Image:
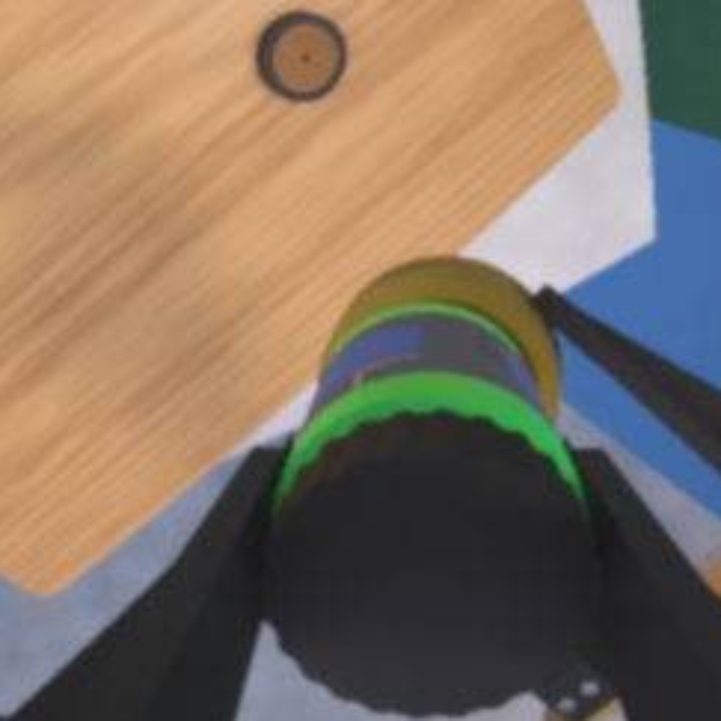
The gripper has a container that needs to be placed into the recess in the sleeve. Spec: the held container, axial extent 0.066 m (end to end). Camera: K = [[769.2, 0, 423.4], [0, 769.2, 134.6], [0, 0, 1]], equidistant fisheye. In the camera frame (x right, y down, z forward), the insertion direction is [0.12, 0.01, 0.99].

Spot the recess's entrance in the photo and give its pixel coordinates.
[436, 397]

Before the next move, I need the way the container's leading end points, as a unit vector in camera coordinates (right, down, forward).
[-0.01, 0.00, 1.00]

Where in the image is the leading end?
[425, 403]

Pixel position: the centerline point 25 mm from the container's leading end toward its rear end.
[427, 456]

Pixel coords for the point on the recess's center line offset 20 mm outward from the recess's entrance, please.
[426, 429]

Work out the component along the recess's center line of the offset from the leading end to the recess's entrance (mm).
25.6

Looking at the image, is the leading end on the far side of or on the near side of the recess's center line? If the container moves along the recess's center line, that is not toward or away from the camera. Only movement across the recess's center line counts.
near side

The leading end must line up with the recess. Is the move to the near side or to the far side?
far side

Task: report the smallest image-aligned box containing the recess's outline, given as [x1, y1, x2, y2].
[337, 298, 539, 487]

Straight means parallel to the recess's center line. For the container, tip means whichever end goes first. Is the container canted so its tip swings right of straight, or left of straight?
Left

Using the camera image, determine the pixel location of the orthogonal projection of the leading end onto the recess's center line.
[423, 439]

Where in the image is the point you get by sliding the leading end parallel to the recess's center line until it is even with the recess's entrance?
[438, 365]

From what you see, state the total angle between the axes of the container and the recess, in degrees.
7
